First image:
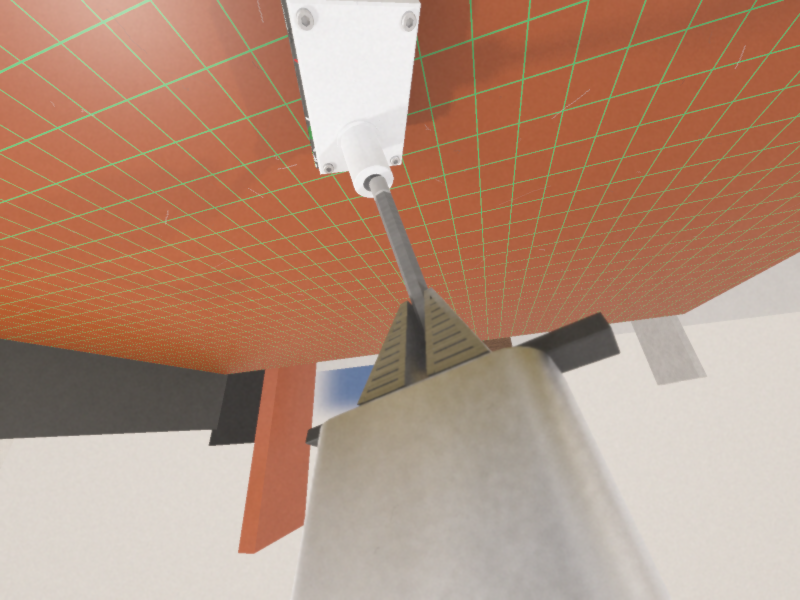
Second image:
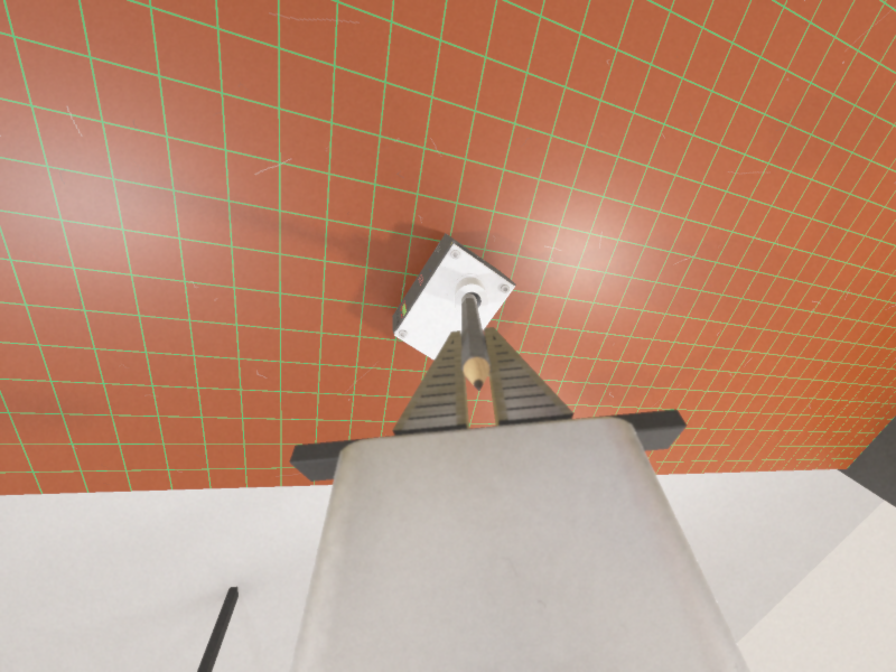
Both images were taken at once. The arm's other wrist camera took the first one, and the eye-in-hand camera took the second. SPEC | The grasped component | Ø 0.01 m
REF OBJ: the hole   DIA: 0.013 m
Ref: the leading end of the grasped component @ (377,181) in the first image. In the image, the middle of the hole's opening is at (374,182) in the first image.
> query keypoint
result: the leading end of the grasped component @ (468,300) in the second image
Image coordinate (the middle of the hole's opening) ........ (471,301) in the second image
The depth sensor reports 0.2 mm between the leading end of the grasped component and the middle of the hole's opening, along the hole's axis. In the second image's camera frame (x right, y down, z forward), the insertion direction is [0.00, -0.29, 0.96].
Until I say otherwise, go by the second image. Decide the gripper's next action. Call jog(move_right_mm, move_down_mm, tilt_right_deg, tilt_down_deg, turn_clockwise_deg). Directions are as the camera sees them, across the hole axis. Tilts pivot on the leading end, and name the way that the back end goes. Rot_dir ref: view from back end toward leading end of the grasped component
jog(1.8, 0.5, 0, 0, 0)
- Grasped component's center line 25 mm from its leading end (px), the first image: (389,215)
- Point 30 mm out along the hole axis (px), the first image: (389,223)
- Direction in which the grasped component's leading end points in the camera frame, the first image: [-0.32, -0.87, 0.37]
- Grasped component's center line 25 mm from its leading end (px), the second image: (469,309)
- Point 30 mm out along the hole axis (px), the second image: (473,312)
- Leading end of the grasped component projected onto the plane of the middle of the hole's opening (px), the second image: (468,300)
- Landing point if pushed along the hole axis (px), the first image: (377,181)
